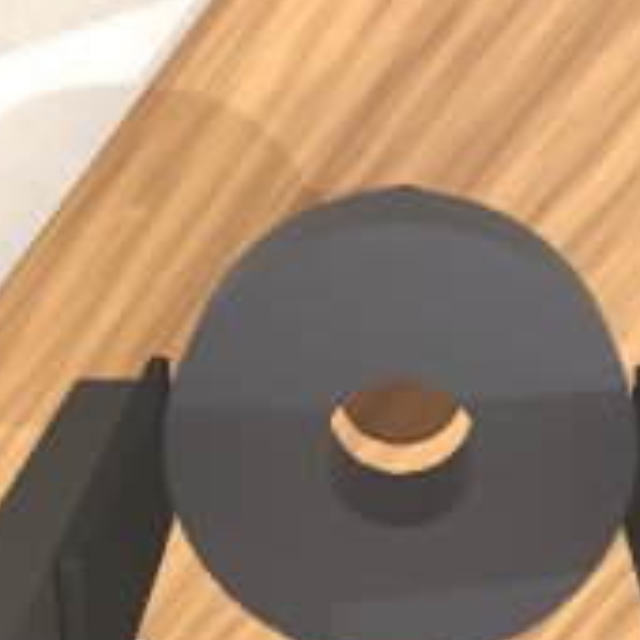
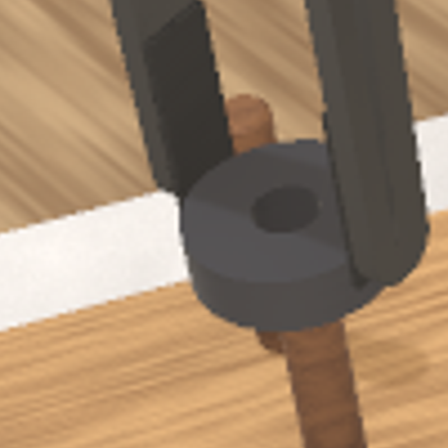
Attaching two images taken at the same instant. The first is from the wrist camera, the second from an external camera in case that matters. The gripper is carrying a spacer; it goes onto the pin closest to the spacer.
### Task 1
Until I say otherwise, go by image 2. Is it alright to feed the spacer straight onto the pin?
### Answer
Yes. It's lined up and straight, so slide it straight on.
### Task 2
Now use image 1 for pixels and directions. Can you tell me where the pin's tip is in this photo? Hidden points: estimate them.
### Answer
(400, 390)
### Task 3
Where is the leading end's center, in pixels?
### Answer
(401, 404)
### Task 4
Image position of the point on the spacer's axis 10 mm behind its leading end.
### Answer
(400, 452)
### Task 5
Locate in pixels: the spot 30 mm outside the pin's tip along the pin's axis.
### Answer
(397, 548)
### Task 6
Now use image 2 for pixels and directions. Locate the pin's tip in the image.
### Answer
(302, 279)
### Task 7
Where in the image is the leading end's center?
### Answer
(296, 260)
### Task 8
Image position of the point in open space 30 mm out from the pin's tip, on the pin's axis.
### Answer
(273, 135)
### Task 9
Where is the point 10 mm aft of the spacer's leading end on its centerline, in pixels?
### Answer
(286, 212)
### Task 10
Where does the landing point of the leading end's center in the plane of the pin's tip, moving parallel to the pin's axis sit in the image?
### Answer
(300, 280)
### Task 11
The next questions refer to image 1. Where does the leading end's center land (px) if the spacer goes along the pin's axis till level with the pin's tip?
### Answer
(401, 385)
